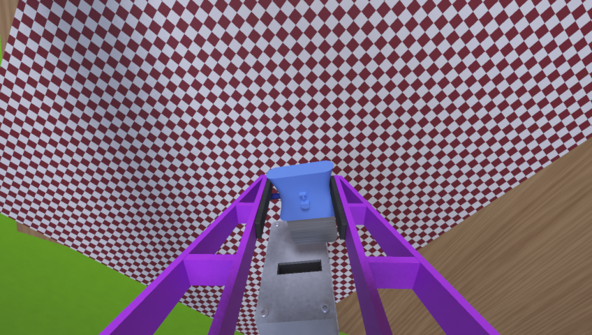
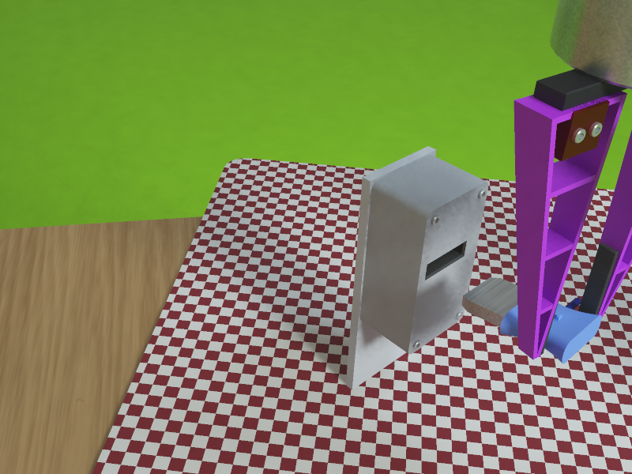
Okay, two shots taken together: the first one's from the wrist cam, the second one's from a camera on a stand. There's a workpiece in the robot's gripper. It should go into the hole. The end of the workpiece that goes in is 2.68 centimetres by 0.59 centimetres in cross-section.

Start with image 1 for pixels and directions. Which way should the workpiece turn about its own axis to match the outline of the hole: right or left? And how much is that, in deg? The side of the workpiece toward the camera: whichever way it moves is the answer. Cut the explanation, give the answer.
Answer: Right, 5 degrees

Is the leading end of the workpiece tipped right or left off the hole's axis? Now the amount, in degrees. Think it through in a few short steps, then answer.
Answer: Leading end at [315, 240]
50 mm back along its center line: [299, 171]
If it were straight, that would be at [305, 166]
The difference has a component of 7.0 px left
At about 1.96 px/mm, that's 7.0 / 1.96 = 3.6 mm
Its tail end leans asin(3.6 / 50) = 4° that way, so its leading end points right
Final answer: Right, 4 degrees

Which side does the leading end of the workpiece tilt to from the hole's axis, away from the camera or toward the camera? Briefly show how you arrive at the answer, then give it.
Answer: If it were straight, the workpiece would be seen about 47° from end-on
It's seen about 42° from end-on
Its tail end leans 47 - 42 = 5° toward the camera, so its leading end points away from the camera
Final answer: Away

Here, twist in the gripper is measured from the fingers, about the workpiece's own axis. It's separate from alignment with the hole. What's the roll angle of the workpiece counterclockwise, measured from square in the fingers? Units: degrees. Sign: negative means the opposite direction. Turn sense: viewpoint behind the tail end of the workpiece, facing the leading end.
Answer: -4

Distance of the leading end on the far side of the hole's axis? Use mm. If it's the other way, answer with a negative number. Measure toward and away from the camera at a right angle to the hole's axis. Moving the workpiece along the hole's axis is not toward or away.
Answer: -6.9

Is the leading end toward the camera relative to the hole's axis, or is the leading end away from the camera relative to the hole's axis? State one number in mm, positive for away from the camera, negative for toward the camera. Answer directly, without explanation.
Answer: -6.9
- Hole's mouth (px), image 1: [299, 266]
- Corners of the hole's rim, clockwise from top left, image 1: [279, 264], [319, 260], [320, 269], [278, 273]
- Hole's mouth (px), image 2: [446, 260]
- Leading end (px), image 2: [476, 290]
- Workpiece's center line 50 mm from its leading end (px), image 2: [579, 337]
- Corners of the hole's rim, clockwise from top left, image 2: [428, 265], [465, 242], [463, 255], [426, 278]
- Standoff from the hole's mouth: 27.8 mm
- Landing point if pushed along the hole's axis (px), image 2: [428, 262]
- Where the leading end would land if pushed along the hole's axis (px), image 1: [320, 271]

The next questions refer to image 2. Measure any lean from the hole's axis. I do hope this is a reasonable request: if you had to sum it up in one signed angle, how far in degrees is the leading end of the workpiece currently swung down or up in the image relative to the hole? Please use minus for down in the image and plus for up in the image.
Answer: -6°

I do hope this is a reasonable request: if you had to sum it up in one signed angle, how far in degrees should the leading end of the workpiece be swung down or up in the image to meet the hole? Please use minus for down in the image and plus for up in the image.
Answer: +6°

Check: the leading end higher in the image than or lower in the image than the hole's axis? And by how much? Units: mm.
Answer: Lower, 5.2 mm
